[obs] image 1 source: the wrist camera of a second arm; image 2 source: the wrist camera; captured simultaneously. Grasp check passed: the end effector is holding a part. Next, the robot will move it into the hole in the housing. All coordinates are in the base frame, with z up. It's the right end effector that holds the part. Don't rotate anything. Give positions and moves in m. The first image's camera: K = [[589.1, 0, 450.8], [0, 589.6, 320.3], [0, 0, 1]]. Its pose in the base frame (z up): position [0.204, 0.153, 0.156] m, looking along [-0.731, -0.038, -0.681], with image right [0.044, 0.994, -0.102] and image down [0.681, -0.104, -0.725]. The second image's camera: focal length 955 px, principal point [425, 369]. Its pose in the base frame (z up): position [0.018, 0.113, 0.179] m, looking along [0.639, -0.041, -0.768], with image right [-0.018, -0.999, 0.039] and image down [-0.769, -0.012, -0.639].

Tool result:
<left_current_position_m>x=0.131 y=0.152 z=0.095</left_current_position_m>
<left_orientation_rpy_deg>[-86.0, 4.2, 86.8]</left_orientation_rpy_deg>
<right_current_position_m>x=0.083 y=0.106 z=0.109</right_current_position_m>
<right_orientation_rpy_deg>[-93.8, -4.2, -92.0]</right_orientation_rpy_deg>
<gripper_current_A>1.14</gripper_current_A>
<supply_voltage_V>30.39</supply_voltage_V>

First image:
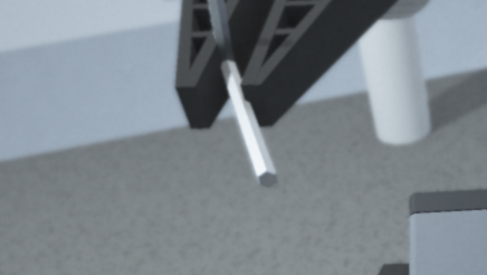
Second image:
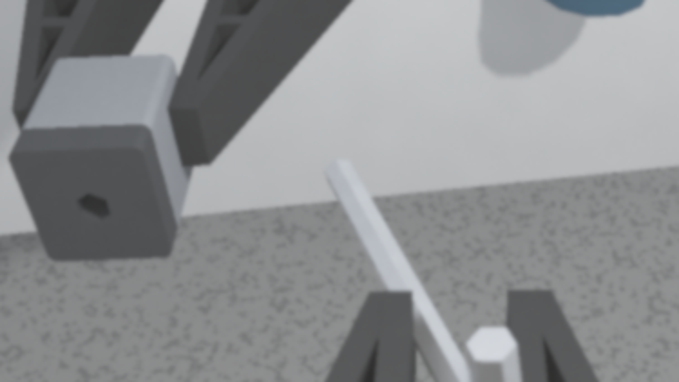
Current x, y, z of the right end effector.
x=0.083 y=0.106 z=0.109
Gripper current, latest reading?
1.14 A
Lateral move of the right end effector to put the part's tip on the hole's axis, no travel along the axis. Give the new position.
x=0.082 y=0.139 z=0.098
